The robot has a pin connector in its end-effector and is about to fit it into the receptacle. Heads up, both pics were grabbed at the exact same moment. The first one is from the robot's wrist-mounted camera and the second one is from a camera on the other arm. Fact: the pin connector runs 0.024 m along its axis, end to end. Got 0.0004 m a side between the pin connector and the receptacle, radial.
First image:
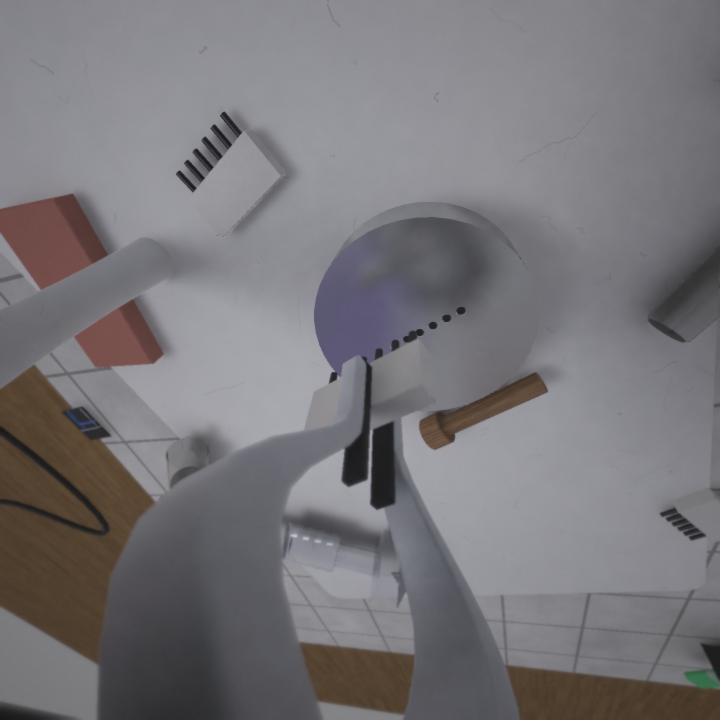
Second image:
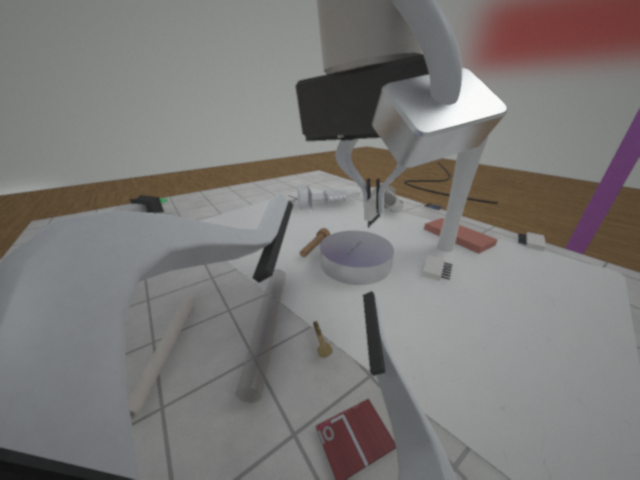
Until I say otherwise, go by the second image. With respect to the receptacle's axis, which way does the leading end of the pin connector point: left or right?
right

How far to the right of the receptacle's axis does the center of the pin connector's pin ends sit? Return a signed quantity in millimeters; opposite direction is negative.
17

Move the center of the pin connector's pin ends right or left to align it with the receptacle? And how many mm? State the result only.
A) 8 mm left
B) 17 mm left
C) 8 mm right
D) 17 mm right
B
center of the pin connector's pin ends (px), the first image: [371, 355]
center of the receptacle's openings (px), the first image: [426, 329]
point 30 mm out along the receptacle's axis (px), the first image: [425, 386]
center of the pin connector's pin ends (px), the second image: [374, 222]
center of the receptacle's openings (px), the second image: [354, 247]
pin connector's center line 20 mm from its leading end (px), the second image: [374, 201]
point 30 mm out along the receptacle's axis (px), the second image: [356, 219]
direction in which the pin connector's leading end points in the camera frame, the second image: [0.10, 0.88, 0.46]
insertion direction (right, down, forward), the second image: [0.01, 0.88, 0.48]
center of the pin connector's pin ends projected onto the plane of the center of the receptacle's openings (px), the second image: [371, 247]
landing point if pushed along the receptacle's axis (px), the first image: [382, 307]

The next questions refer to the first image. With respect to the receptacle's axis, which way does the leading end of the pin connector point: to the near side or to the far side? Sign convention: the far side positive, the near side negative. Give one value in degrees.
-2
